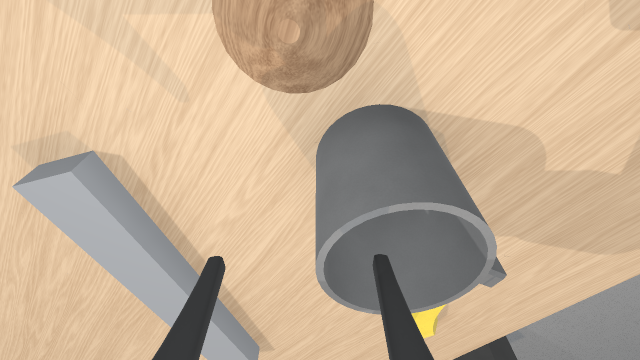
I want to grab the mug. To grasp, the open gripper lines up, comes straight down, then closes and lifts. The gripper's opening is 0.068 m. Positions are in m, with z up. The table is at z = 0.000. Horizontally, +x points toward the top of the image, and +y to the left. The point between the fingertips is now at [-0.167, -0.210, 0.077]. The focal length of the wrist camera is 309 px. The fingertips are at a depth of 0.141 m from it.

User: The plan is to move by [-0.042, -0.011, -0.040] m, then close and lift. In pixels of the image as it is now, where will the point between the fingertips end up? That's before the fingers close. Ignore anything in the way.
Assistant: [321, 251]

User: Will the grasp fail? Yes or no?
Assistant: Yes
